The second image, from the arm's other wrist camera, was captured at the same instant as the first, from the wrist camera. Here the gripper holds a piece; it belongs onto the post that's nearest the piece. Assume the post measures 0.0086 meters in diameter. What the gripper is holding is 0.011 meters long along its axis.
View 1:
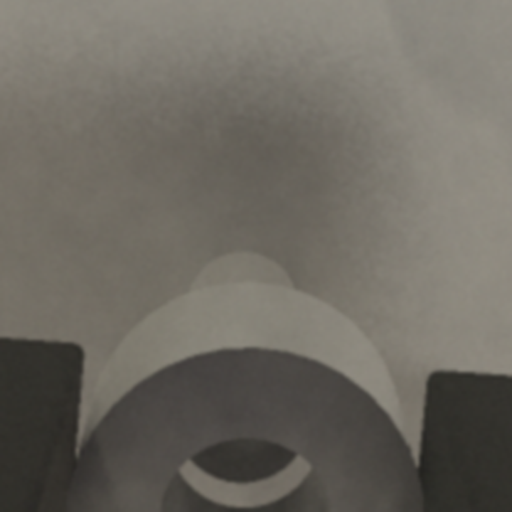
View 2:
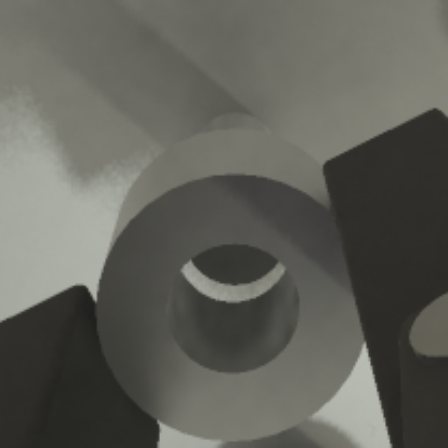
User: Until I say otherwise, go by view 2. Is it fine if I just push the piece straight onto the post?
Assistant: Yes. It's lined up and straight, so push it straight on.
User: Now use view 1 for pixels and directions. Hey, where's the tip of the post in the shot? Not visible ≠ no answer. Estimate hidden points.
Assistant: (242, 417)
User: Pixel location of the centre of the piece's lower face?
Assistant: (245, 433)
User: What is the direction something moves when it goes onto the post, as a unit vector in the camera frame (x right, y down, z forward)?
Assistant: [-0.04, -0.07, 1.00]
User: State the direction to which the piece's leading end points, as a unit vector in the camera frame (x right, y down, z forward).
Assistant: [-0.04, -0.07, 1.00]
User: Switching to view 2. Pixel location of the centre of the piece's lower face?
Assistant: (233, 245)
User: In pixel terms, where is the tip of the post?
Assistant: (235, 234)
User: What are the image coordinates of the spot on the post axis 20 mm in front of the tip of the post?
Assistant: (235, 365)
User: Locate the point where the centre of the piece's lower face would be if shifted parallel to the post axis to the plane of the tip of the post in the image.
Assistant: (233, 234)
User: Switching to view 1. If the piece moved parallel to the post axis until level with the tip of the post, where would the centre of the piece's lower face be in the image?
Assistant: (245, 419)
